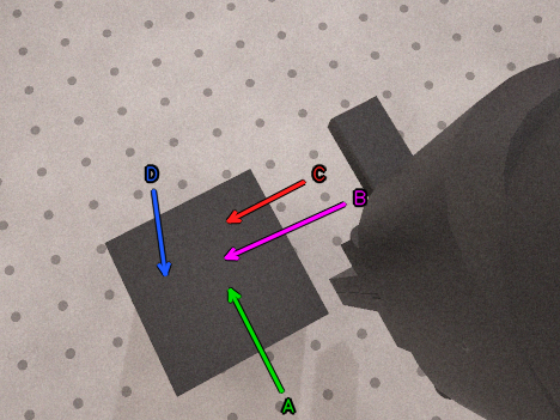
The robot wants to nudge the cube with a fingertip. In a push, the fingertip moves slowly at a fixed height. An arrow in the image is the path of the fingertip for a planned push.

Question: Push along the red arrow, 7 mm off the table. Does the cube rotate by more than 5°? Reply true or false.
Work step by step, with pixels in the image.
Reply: The push goes from [303, 182] to [229, 220].
In the image, it goes mostly left.
The center of mass is at [221, 279]. Projected to the push's height, it's at [225, 280].
The push's line passes above the center of mass.
Pushing left, above the center of mass, turns it counterclockwise.
Answer: true
